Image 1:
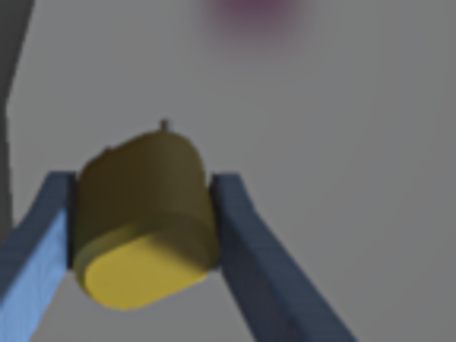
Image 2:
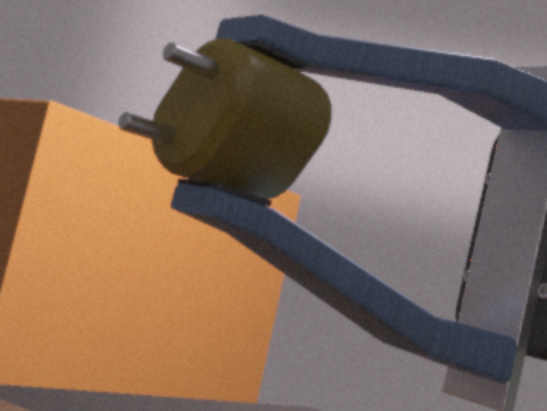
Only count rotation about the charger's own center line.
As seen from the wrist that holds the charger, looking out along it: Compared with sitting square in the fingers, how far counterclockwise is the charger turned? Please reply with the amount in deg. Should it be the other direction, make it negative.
30
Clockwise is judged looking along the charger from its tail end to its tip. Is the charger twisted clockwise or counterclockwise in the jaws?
counterclockwise
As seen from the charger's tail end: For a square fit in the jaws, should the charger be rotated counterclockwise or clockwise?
clockwise
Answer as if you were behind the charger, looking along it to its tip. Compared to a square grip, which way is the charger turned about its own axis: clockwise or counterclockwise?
counterclockwise
